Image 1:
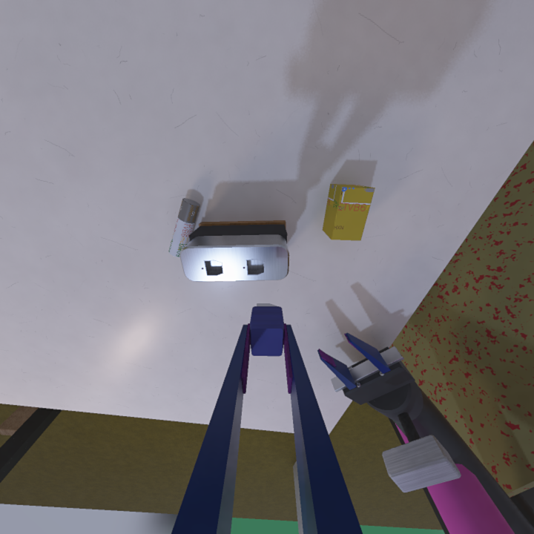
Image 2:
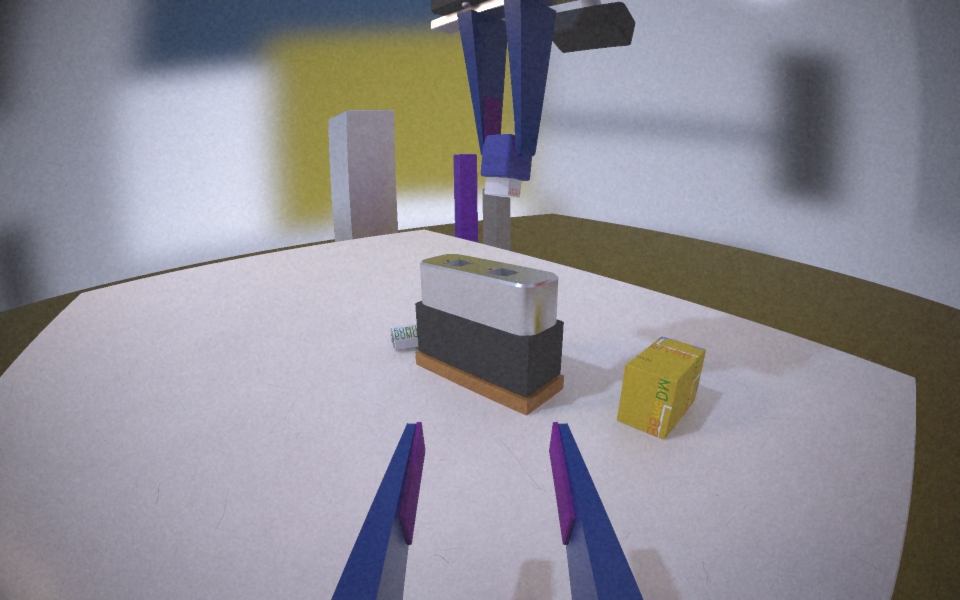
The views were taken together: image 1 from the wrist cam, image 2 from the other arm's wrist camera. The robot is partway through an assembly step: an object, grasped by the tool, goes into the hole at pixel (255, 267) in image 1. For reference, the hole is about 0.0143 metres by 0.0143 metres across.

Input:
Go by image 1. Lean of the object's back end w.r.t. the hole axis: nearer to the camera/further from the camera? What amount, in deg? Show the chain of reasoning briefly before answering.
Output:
If it were straight, the object would be seen about 40° from end-on
It's seen about 31° from end-on
Its back end leans 40 - 31 = 9° nearer to the camera, so its tip points further from the camera
So: Nearer, 9 deg
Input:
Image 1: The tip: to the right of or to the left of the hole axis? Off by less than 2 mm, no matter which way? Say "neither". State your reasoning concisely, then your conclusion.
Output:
Tip at (267, 312), hole at (255, 267)
Gap along the axis ≈ 44.4 mm
Pushed straight in, it lands at (267, 278)
Its miss has a component of 12.1 px to the right
Scale that way ≈ 1.15 px/mm
Offset = 12.1 / 1.15 = 10.5 mm
So: Right
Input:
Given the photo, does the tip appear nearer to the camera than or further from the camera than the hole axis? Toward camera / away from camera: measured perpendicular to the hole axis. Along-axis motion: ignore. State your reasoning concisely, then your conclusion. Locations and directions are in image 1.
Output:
Image 1: tip at (267, 312), hole at (255, 267)
Image 2: tip at (503, 196), hole at (503, 272)
Let g be the gap along the axis, d the offset away from image 1's camera, and s the offset to the right in image 1
s ≈ 10.6 mm
In image 1 it looks 29.2 mm out along the axis: 0.46 g + 0.89 d - 0.06 s = 29.2
In image 2 it looks 39.1 mm out along the axis: 0.97 g - 0.18 d - 0.18 s = 39.1
Solving: g = 44.3 mm, d = 10.7 mm
So: Further
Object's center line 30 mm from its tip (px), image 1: (266, 342)
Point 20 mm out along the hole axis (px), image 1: (254, 279)
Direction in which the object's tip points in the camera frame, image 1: [0.01, -0.31, 0.95]
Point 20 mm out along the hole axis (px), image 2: (503, 237)
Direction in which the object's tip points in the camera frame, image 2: [-0.09, 0.97, 0.21]
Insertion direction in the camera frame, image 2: [0.01, 0.95, 0.33]
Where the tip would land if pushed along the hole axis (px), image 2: (503, 279)
